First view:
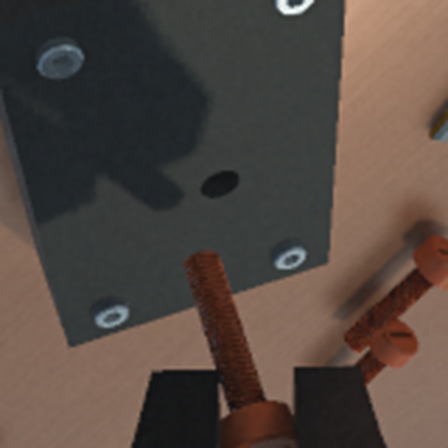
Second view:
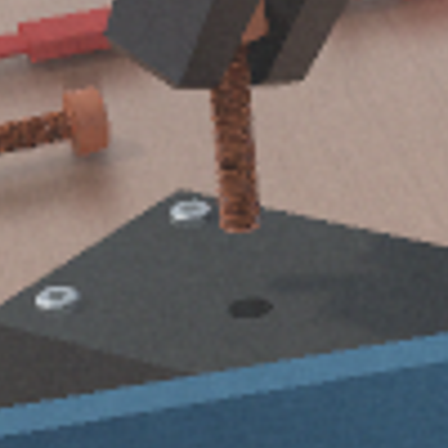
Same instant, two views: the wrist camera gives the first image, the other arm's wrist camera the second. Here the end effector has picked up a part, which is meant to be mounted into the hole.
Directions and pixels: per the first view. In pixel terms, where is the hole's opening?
(220, 184)
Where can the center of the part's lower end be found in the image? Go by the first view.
(201, 259)
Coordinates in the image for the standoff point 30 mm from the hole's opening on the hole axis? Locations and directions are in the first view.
(329, 425)
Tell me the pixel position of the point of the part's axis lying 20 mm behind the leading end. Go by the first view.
(255, 430)
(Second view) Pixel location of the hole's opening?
(249, 308)
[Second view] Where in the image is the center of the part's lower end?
(240, 225)
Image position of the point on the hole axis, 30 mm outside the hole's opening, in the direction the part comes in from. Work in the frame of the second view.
(224, 7)
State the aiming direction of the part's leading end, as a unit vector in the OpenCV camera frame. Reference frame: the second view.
[0.10, 0.91, 0.40]
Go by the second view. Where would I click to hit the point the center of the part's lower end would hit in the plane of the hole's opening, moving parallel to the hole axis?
(245, 282)
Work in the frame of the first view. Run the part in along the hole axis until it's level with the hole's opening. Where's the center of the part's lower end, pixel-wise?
(182, 216)
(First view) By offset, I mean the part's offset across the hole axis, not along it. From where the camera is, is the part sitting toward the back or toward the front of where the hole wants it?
back
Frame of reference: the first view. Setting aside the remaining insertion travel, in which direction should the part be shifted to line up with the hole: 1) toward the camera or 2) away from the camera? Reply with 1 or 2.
1
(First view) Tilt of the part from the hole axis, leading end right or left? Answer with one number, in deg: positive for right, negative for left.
+5
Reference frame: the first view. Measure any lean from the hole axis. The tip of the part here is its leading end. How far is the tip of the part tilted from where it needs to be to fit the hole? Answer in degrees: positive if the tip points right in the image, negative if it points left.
+5°
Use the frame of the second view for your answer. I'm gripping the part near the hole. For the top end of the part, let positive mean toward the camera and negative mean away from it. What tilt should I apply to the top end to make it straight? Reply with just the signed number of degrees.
5
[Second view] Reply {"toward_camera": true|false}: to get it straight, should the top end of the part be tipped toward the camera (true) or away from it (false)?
{"toward_camera": true}
